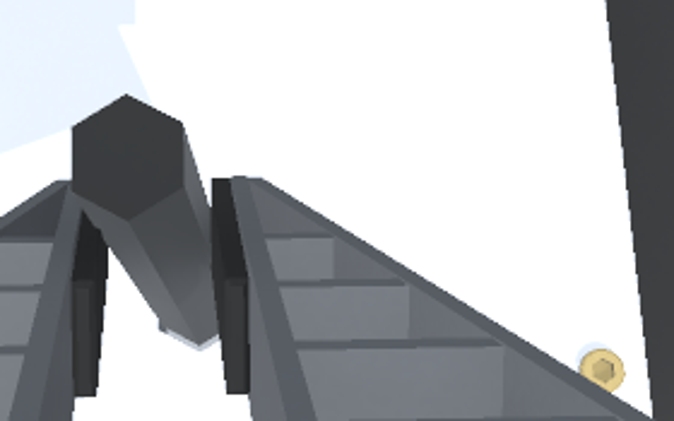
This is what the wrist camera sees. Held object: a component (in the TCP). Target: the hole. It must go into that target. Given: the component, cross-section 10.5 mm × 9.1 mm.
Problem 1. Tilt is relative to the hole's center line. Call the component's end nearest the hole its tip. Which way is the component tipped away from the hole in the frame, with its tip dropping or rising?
dropping
